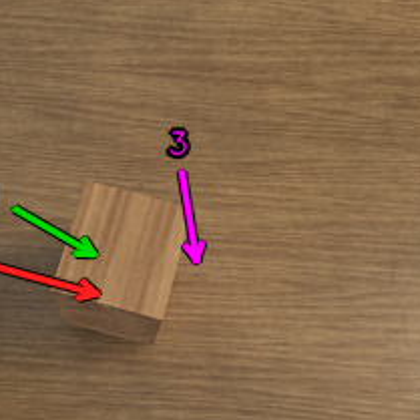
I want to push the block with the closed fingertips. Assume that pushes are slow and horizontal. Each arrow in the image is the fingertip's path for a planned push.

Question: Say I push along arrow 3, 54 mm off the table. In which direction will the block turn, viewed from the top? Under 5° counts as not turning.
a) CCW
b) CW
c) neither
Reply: b
